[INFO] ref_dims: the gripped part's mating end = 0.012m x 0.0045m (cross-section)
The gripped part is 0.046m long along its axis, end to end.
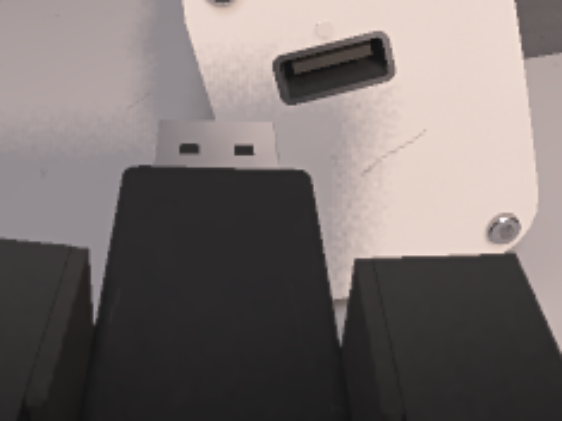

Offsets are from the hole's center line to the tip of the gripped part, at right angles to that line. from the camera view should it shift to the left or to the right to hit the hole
to the right
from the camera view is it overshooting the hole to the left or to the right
to the left
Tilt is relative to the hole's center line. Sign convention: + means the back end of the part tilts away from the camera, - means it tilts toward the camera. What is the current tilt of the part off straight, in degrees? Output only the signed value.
+3
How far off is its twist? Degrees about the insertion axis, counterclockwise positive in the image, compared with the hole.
-17
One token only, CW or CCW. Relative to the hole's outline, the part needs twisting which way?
CCW
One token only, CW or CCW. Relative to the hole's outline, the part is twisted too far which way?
CW
